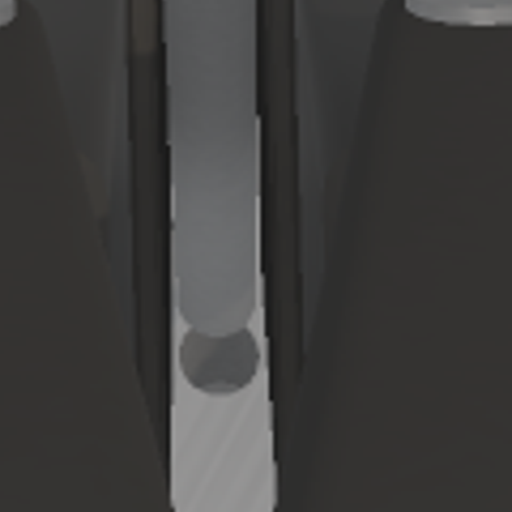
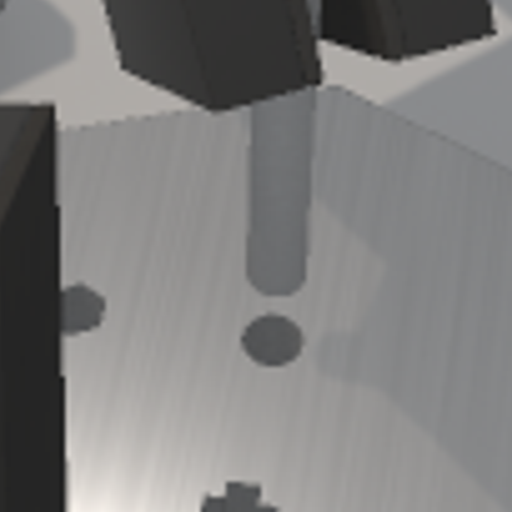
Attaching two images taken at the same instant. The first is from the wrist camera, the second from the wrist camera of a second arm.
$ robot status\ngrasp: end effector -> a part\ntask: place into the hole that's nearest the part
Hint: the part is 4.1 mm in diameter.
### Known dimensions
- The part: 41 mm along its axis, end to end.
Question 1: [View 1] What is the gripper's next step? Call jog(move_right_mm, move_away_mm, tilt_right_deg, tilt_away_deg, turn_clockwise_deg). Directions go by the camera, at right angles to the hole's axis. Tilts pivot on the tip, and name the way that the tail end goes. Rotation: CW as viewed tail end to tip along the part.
jog(0.0, 0.0, 0, 0, 0)
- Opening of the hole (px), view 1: (219, 355)
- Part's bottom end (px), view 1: (216, 298)
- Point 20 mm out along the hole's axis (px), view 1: (214, 199)
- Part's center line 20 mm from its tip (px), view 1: (212, 129)
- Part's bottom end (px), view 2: (276, 272)
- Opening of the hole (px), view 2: (272, 340)
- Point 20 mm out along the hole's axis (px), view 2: (280, 156)
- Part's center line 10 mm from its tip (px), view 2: (280, 178)
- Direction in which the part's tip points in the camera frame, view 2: [-0.01, 0.76, 0.65]
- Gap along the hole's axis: 7.7 mm
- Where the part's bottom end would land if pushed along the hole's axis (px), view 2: (273, 340)
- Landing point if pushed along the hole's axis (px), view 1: (218, 355)
